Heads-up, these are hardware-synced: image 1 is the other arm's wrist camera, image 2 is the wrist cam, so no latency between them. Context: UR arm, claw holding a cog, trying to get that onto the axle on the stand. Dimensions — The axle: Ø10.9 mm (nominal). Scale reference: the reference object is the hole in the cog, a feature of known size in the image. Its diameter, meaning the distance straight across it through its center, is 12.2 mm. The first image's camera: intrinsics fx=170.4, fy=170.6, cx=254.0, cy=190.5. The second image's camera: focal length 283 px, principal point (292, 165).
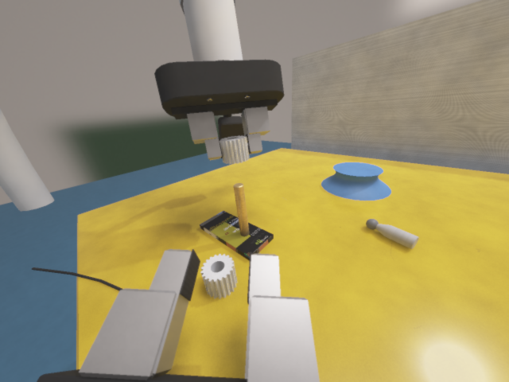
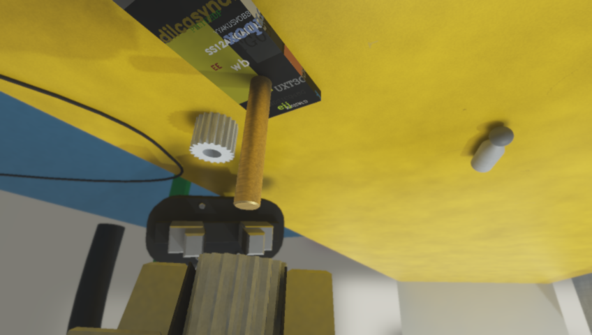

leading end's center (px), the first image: (236, 159)
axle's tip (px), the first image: (238, 184)
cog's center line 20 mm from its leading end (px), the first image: (233, 141)
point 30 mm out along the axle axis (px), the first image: (234, 156)
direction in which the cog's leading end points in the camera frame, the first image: [0.12, 0.89, 0.44]
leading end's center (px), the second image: (243, 260)
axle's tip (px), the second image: (246, 206)
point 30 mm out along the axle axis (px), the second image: (237, 285)
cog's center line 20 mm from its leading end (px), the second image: (233, 329)
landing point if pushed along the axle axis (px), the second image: (251, 194)
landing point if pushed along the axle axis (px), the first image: (239, 179)
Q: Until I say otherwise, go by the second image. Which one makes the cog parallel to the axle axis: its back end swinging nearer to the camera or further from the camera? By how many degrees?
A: 0°
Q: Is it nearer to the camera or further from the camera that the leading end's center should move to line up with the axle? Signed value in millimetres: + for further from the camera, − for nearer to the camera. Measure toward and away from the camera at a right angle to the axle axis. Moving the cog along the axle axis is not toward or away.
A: 15
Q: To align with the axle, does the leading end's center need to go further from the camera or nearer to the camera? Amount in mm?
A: further, 15 mm
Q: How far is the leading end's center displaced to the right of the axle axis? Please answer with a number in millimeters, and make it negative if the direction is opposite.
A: 1
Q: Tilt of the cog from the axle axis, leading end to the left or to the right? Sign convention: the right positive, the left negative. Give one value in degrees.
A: 2
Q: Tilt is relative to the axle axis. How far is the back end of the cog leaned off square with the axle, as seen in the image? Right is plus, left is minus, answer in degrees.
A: -2°
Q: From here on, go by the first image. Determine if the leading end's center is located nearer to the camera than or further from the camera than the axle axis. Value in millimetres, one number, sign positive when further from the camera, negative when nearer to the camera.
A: 15
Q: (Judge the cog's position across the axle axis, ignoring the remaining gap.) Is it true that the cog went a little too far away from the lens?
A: Yes
